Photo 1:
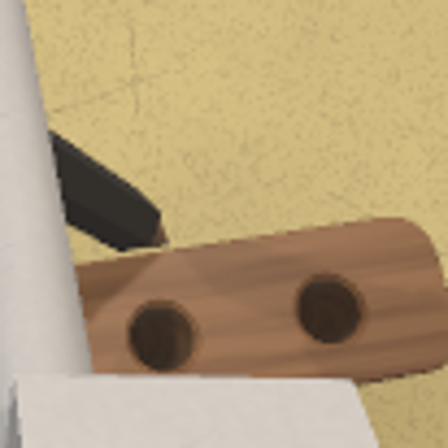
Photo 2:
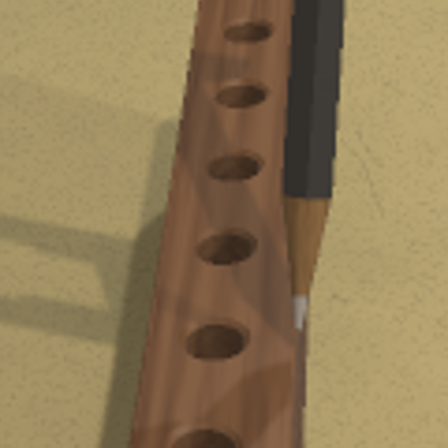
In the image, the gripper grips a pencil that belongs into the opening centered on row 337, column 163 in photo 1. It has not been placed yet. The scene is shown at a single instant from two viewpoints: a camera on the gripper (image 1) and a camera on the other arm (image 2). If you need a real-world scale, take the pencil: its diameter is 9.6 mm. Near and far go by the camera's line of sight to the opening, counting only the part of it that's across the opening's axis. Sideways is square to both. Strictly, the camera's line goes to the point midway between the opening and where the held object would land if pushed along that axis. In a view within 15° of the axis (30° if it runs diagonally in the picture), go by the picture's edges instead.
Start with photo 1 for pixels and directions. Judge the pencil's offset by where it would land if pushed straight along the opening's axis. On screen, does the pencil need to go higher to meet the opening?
No
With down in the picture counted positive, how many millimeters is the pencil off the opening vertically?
-12.4 mm
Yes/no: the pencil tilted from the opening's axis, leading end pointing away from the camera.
Yes
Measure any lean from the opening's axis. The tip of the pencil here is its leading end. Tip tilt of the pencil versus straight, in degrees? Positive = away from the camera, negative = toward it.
+24°
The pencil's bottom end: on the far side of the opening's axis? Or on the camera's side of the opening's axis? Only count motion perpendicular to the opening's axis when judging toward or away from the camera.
Far side
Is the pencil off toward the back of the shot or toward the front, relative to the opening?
Toward the back
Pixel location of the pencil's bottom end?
(166, 242)
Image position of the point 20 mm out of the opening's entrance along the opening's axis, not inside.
(193, 323)
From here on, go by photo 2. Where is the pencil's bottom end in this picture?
(298, 328)
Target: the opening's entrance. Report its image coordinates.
(214, 338)
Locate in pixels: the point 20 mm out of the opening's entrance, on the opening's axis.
(209, 241)
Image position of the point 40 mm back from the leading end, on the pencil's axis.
(313, 87)
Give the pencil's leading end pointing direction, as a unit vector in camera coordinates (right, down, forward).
[-0.04, 0.98, 0.22]
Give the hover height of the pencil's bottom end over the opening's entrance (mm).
4.3 mm
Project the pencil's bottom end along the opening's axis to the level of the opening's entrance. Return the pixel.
(298, 349)
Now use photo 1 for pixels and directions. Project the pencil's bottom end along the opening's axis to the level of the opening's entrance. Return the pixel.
(160, 247)
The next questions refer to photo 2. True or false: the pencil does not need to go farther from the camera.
False
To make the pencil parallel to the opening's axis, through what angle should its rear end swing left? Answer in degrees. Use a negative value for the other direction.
+5
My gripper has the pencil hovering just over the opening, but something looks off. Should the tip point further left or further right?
Further right.
